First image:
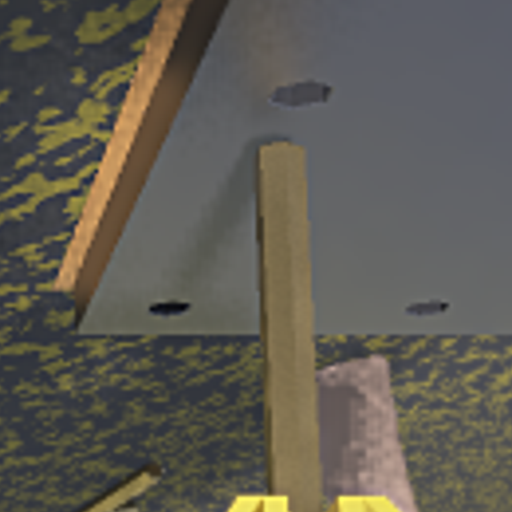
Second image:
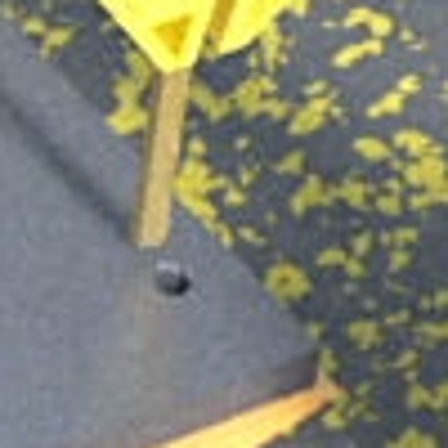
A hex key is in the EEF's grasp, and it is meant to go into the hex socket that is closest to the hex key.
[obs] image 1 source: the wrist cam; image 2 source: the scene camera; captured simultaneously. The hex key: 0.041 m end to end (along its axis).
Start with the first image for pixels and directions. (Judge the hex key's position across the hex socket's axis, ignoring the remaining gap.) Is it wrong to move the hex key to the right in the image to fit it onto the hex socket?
No

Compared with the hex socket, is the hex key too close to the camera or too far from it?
Too far
